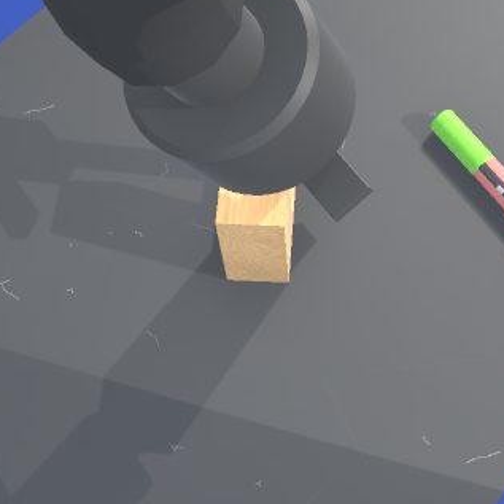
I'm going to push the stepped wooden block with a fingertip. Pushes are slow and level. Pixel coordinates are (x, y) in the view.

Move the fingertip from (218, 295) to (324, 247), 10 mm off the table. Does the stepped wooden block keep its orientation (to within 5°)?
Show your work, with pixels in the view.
In the view, it goes mostly right.
The center of mass is at (258, 216). Projected to the push's height, it's at (260, 232).
The push's line passes below the center of mass.
Pushing right, below the center of mass, turns it counterclockwise.
Answer: No.
